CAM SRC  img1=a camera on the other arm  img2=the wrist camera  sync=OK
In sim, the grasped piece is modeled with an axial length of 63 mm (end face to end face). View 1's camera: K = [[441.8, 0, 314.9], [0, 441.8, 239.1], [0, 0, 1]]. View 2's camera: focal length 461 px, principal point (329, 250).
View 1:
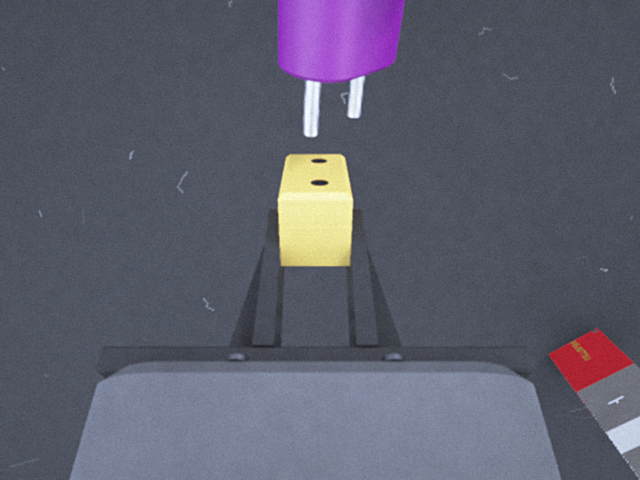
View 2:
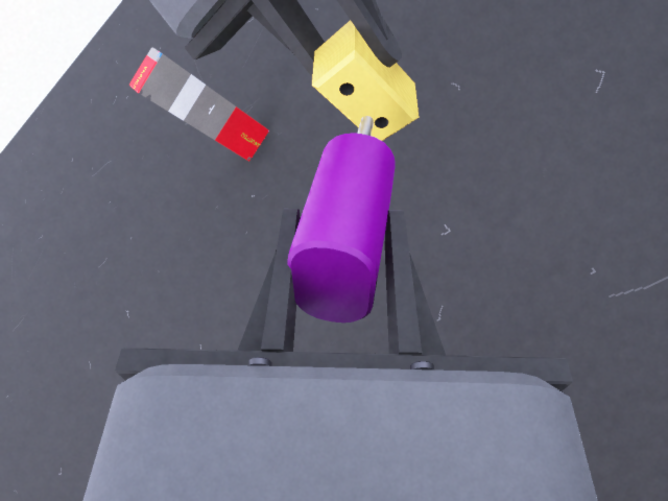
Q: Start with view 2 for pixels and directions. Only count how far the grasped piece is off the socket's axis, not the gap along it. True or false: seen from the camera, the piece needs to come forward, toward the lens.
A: True

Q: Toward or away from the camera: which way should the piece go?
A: Toward the camera

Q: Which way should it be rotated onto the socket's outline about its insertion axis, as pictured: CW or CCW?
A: CCW

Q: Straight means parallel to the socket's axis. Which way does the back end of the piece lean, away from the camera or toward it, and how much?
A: Toward the camera, 6.4 degrees.

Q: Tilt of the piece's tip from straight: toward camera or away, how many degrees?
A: Away, 6.4°

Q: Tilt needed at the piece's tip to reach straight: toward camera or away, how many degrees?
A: Toward, 6.4°

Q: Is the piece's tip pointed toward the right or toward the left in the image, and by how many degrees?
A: Toward the right, 9.0°

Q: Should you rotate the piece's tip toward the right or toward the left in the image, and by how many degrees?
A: Toward the left, 9.0°
